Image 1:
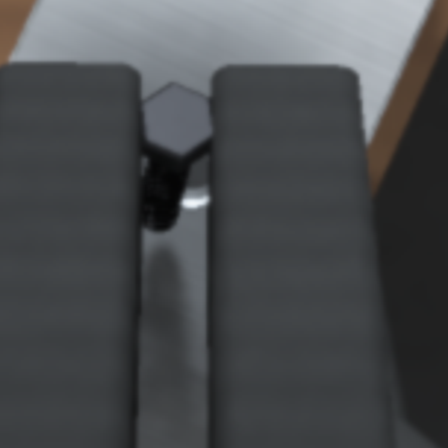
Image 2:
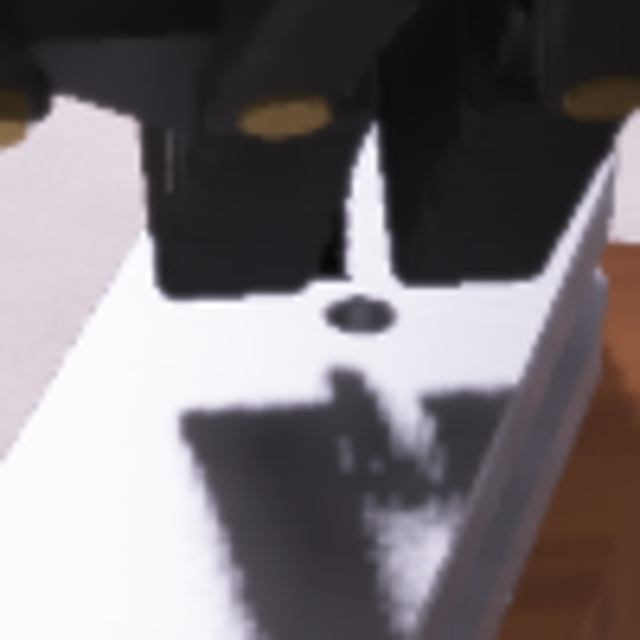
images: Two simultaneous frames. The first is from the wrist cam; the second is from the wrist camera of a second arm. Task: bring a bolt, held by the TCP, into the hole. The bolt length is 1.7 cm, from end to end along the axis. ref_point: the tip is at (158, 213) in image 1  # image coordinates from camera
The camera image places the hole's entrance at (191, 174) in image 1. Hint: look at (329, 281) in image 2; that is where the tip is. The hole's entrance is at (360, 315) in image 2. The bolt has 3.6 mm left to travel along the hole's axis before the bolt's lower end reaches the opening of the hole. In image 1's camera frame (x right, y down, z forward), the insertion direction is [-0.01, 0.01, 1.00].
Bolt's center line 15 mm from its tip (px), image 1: (174, 133)
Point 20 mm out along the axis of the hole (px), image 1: (193, 238)
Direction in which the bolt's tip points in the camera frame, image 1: [-0.08, 0.54, 0.84]
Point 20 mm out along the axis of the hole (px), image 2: (371, 6)
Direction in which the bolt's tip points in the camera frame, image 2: [-0.01, 1.00, 0.09]
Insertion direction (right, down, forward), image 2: [-0.03, 0.79, 0.61]
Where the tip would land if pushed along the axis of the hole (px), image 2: (327, 335)
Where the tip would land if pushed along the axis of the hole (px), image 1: (158, 203)
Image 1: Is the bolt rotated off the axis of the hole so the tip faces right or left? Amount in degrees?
Left, 4.6°
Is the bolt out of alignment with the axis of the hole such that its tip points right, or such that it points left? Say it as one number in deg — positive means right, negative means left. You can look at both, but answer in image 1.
-4.6
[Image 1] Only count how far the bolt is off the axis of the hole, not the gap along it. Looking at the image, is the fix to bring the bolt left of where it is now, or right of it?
The fix is to bring it right.
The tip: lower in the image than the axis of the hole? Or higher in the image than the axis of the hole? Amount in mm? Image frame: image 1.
Lower, 2.1 mm
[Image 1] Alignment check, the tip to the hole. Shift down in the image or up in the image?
Up
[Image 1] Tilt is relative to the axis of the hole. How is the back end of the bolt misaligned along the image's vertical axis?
Tilted up
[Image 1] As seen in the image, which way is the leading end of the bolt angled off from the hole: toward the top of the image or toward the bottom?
bottom
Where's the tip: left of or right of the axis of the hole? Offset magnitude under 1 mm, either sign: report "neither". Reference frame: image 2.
Left
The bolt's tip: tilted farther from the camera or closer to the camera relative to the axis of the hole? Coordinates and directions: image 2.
Closer
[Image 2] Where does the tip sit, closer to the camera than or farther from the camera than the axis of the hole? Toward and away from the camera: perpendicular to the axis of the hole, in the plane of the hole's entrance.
Closer
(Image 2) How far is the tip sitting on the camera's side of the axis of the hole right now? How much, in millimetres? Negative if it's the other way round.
2.5
